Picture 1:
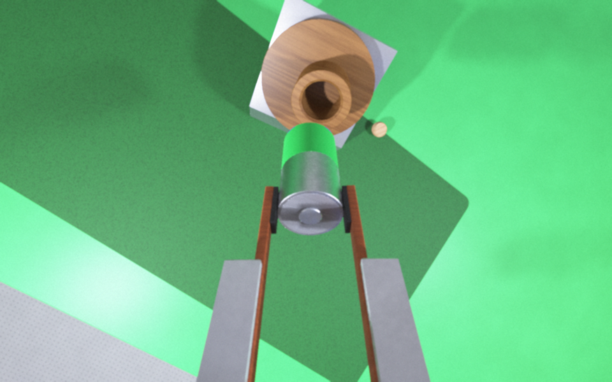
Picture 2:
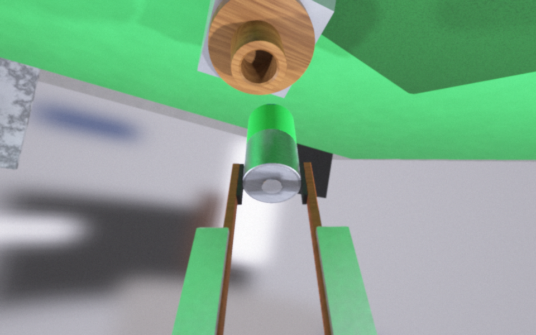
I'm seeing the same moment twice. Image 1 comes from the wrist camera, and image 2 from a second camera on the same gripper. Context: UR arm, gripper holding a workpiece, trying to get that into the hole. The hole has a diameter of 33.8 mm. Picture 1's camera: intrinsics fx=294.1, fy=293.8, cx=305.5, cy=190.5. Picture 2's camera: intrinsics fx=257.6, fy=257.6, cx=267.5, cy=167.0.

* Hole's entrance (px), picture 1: (320, 102)
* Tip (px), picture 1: (309, 144)
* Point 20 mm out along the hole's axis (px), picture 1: (319, 109)
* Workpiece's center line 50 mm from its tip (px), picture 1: (310, 199)
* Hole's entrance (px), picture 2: (259, 68)
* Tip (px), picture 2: (271, 123)
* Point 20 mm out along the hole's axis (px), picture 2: (260, 81)
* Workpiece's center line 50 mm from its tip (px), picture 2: (271, 171)
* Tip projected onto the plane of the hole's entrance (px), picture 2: (262, 65)
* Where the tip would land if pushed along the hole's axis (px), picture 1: (317, 105)

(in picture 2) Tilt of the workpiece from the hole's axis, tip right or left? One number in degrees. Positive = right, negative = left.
+4

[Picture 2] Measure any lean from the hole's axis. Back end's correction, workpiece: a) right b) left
a

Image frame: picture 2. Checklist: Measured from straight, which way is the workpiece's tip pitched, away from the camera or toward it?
The tip is pitched 10° away from the camera.

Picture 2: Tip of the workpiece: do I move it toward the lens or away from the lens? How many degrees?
Toward the lens, 10°

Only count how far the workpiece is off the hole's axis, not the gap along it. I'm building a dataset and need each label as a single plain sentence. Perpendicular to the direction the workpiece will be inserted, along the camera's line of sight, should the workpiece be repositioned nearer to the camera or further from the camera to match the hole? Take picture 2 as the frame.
It should be repositioned further from the camera.

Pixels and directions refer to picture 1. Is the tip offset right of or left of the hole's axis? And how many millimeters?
Left, 2.7 mm

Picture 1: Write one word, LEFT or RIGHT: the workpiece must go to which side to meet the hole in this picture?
RIGHT
